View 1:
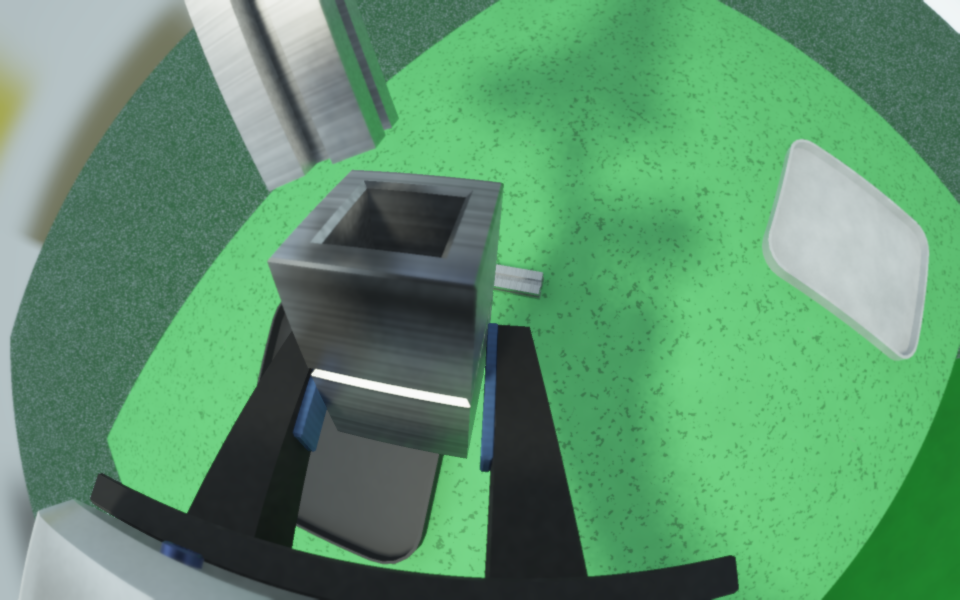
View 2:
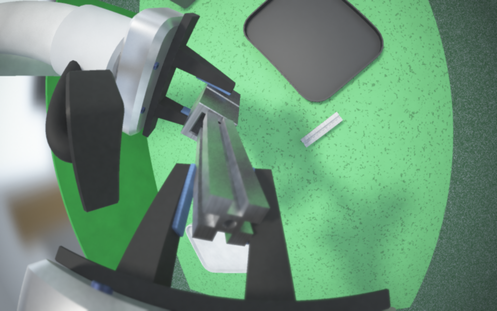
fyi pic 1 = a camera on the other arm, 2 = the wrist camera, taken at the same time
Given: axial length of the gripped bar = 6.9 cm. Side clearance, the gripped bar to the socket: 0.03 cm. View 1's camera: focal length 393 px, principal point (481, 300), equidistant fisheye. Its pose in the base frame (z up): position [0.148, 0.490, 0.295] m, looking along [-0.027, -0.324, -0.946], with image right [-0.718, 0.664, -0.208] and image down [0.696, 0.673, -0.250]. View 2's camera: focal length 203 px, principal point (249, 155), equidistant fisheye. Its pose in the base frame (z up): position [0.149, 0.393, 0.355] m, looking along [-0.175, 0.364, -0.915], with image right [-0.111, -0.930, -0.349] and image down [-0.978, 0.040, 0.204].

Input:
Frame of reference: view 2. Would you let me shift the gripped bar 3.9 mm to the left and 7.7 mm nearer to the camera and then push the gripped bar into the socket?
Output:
Not yet. That move goes the wrong way. Tilt the gripped bar's back end 6 degrees to the left and 18 degrees further from the camera, pivoting on its tip. Roll it 10 degrees clockwise, as seen from its back end. Move the gripped bar 3.9 mm to the left and 7.7 mm further from the camera. Then push it straight in.

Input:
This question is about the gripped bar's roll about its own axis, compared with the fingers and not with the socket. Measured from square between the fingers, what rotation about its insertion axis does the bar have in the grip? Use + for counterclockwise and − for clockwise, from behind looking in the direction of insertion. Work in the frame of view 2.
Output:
-23°

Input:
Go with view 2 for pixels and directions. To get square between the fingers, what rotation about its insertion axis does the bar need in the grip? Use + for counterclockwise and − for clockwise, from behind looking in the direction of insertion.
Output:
23°
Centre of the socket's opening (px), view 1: (397, 212)
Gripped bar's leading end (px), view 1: (337, 150)
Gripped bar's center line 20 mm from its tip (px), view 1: (281, 15)
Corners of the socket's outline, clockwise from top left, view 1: (366, 183), (466, 191), (440, 253), (319, 238)
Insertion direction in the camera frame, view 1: [-0.05, 0.73, 0.68]
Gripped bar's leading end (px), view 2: (214, 128)
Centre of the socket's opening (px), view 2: (207, 129)
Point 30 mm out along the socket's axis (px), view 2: (197, 165)
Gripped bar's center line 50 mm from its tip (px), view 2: (222, 180)
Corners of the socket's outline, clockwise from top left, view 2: (202, 113), (225, 126), (212, 143), (190, 131)
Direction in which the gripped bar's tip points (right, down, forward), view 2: [-0.20, -0.45, 0.87]
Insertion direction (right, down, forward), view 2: [0.00, -0.67, 0.74]
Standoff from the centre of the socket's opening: 8.0 mm
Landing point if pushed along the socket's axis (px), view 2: (216, 120)
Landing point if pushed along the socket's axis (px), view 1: (344, 202)

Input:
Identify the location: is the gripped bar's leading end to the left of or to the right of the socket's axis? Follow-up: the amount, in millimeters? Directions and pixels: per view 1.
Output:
Left, 7.1 mm

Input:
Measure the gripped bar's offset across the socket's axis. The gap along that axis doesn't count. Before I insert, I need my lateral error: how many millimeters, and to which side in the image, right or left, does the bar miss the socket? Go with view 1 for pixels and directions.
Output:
7.1 mm, left
